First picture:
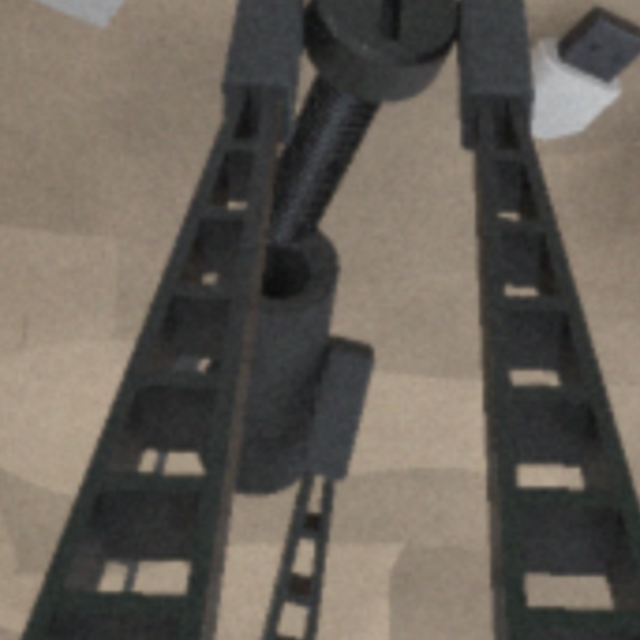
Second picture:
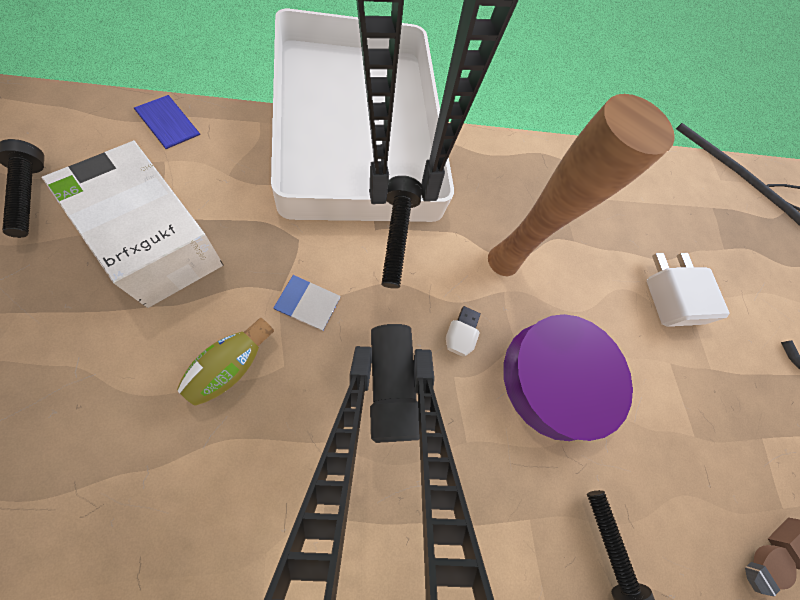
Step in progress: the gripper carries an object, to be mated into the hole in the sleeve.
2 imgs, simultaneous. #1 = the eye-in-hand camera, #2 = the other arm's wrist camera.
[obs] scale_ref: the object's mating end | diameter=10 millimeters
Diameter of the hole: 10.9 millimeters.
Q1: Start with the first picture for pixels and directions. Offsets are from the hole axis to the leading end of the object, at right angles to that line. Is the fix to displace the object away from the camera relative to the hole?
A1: Yes
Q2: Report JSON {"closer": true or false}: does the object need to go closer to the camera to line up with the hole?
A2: {"closer": false}
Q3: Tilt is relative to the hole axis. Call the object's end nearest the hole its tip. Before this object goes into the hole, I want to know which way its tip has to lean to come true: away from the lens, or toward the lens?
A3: Toward the lens
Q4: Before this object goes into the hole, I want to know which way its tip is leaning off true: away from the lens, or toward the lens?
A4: Away from the lens
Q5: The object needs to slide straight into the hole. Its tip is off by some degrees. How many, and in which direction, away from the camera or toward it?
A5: 10 degrees, away from the camera.
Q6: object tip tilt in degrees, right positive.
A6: -10
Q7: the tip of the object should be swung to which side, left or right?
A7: right
